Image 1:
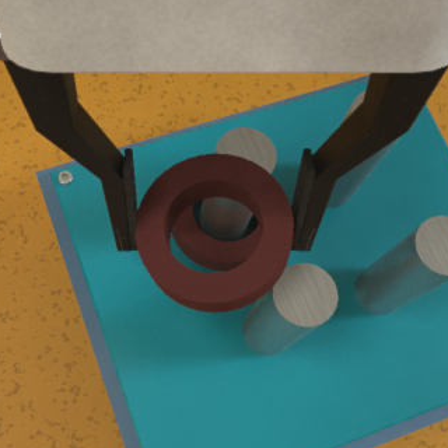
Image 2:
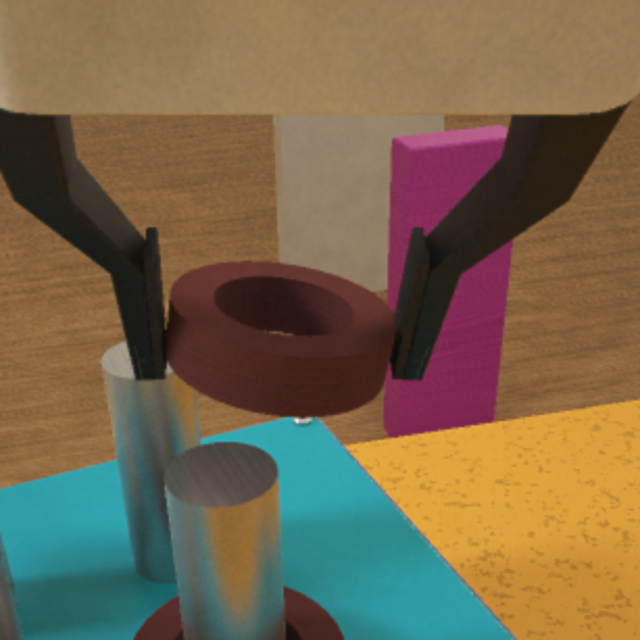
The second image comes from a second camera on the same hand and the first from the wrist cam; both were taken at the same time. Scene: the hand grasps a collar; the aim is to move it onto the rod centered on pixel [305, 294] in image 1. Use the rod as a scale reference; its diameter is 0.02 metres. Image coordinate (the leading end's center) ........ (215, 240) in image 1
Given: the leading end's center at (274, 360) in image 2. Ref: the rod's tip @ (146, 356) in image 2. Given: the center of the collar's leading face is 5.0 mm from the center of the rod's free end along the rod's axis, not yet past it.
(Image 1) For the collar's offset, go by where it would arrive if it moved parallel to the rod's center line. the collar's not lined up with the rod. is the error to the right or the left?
to the left
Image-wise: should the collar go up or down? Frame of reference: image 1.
Down
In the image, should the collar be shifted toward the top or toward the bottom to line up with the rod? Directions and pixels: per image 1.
Toward the bottom
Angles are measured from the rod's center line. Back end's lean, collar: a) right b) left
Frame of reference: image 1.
b
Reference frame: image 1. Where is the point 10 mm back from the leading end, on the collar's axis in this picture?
(213, 228)
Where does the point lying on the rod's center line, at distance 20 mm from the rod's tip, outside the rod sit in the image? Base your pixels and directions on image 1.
(324, 275)
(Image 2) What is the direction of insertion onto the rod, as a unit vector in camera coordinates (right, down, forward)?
[0.06, 0.85, 0.52]
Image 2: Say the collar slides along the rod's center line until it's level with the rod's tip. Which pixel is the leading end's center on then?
(275, 382)
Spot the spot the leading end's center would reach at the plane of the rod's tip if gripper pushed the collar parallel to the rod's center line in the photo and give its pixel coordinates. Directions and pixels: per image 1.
(213, 245)
